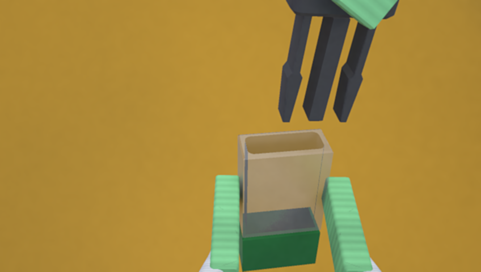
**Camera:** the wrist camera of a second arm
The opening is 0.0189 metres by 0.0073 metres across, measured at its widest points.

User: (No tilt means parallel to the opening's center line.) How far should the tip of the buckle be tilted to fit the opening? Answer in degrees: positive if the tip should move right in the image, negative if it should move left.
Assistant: +6°
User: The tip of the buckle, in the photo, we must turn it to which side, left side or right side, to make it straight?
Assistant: right
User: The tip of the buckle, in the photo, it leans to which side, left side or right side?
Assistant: left
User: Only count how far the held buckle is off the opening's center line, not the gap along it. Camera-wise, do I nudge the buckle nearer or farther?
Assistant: nearer
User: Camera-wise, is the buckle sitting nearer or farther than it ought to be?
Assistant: farther
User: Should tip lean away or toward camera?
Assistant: toward
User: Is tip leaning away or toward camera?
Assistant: away
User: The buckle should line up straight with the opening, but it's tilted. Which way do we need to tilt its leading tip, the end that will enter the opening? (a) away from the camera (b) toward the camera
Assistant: b
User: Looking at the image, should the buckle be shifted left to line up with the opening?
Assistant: Yes
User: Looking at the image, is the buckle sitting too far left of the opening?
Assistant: No
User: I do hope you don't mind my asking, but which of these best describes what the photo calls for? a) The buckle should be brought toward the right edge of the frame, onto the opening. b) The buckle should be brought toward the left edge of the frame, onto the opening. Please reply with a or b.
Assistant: b
